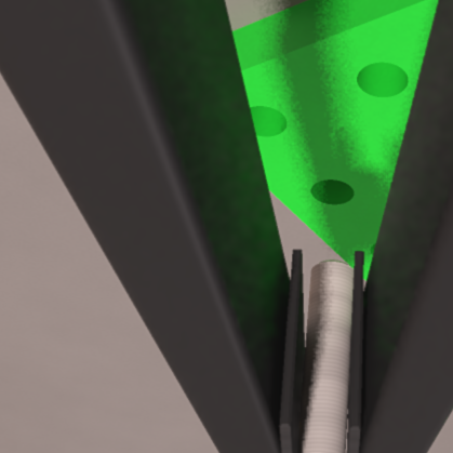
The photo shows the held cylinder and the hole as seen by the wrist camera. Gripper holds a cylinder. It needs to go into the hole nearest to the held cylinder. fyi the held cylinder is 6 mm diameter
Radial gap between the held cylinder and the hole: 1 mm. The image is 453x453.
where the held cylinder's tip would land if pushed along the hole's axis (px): (350, 59)
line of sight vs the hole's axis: 49°
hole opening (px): (382, 80)
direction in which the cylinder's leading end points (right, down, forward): [0.07, -0.90, 0.43]
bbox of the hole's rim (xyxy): [356, 62, 408, 97]
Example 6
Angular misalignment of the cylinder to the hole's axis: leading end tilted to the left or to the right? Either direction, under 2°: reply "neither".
neither
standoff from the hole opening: 36.8 mm
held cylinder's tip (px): (333, 268)
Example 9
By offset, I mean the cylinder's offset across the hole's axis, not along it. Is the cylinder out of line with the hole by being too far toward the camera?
Yes
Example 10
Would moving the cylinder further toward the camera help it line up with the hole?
No
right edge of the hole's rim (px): (408, 81)
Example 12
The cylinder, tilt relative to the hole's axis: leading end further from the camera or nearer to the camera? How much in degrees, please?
nearer, 1°
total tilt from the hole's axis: 2°
